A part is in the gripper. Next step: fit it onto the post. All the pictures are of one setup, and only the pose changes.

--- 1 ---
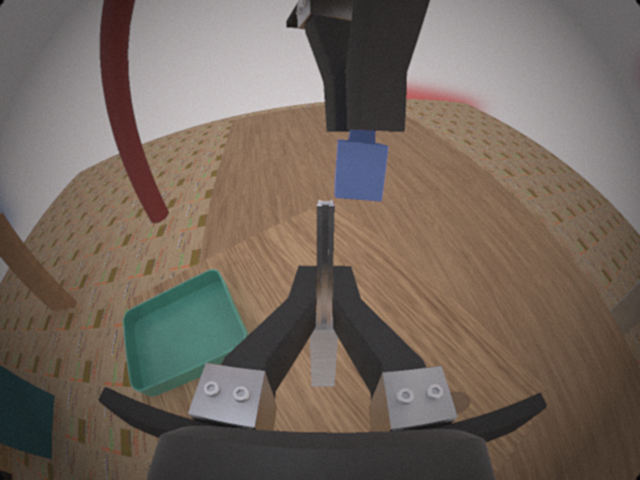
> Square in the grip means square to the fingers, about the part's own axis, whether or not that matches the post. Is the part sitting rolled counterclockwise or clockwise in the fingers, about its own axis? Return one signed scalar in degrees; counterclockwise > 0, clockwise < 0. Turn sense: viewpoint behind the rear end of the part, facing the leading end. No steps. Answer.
-24
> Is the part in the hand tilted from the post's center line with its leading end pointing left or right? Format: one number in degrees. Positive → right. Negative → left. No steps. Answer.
-3
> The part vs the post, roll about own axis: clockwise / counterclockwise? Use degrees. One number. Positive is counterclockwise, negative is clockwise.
-1
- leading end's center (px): (356, 193)
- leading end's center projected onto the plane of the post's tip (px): (356, 202)
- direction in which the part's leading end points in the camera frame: [-0.05, 0.90, 0.44]
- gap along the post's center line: 3.3 mm

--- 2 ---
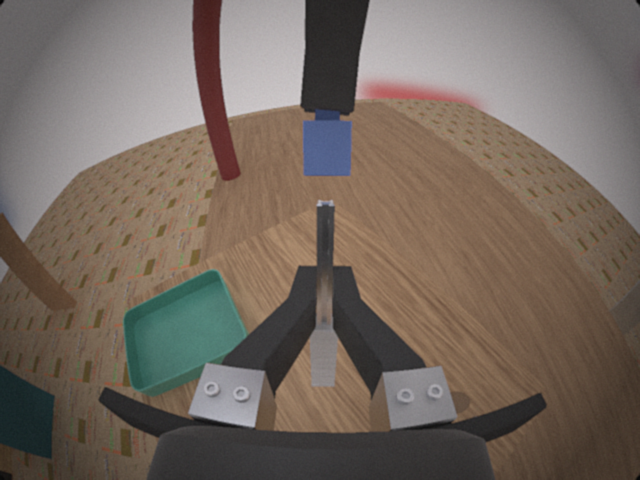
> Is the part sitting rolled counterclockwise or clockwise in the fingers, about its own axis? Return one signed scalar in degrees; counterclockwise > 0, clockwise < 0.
0
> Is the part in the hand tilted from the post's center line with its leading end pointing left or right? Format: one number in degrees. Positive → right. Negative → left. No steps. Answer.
0
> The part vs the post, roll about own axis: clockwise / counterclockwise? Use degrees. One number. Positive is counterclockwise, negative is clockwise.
0
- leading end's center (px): (326, 172)
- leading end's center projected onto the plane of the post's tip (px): (326, 199)
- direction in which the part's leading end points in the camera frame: [0.00, 0.91, 0.41]
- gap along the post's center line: 10.5 mm

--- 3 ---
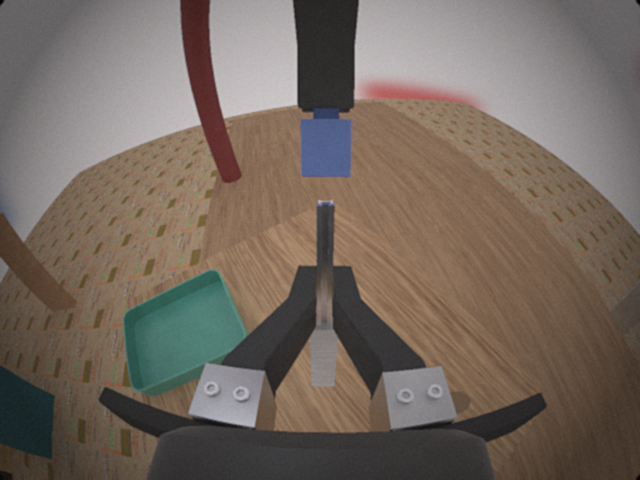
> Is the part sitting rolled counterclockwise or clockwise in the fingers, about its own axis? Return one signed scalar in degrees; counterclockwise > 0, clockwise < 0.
0
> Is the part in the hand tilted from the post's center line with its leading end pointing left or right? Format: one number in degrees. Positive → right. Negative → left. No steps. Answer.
0
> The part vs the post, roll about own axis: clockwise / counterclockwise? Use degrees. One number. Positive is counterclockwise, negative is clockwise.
0
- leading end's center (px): (325, 173)
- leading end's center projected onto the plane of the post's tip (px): (325, 201)
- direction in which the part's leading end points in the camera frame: [0.00, 0.91, 0.41]
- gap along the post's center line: 10.8 mm

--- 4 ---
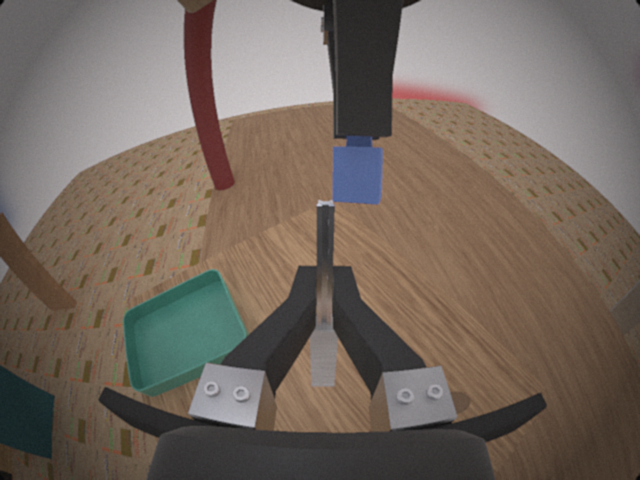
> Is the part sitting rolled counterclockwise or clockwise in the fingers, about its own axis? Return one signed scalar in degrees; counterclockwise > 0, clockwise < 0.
-17
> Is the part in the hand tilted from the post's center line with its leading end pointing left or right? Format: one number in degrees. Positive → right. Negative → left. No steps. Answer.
1
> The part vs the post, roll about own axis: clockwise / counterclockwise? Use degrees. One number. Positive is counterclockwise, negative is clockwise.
-16
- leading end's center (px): (358, 199)
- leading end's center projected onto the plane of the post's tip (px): (358, 202)
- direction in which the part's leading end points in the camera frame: [0.00, 0.95, 0.32]
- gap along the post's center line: 1.0 mm

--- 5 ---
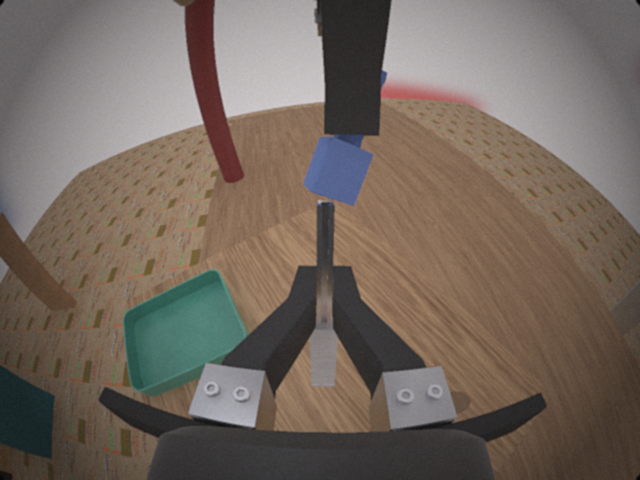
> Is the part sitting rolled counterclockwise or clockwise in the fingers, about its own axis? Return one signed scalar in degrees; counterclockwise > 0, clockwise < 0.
14
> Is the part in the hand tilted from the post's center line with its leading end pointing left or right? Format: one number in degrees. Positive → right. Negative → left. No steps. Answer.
-19
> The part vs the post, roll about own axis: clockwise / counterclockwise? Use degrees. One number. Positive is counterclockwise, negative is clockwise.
15
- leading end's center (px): (327, 194)
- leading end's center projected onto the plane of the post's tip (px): (327, 202)
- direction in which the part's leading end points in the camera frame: [-0.34, 0.90, 0.29]
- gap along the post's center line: 3.1 mm

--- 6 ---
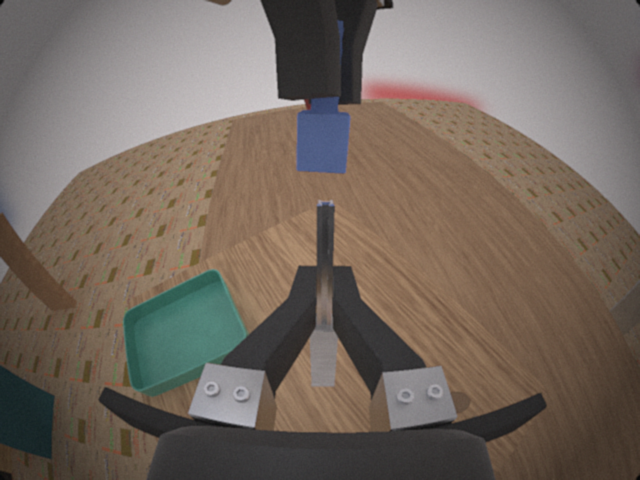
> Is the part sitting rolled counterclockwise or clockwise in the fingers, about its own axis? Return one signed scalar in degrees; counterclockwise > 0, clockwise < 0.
28
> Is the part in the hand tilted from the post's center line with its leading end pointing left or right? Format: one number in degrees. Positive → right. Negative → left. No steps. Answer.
-3
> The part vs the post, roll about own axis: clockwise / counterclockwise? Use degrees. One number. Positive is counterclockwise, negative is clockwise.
-1
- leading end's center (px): (321, 165)
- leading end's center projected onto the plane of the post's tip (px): (321, 201)
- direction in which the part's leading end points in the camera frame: [-0.04, 0.83, 0.56]
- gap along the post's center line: 13.7 mm

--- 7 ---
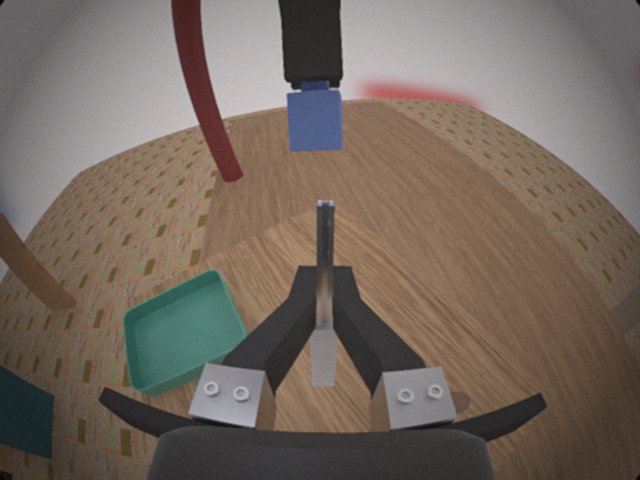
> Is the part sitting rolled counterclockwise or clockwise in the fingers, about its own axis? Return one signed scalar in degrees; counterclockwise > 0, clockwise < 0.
-7
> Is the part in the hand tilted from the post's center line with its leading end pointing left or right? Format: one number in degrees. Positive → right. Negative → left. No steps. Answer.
2
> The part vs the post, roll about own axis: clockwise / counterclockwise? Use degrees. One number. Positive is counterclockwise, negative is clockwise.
-7
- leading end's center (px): (318, 148)
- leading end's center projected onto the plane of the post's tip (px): (318, 203)
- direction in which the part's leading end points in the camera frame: [0.04, 0.91, 0.42]
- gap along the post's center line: 19.9 mm

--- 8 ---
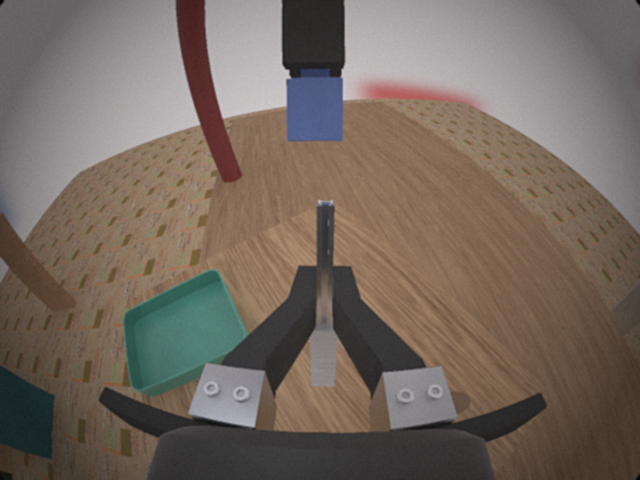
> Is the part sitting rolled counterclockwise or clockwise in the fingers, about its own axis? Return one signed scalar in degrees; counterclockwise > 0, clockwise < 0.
0
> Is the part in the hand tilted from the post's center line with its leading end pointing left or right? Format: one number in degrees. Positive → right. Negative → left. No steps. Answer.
0
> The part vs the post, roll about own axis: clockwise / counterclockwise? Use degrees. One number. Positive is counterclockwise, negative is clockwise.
0
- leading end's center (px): (315, 140)
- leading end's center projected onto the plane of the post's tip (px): (315, 207)
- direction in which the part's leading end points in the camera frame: [0.00, 0.91, 0.42]
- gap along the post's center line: 23.0 mm
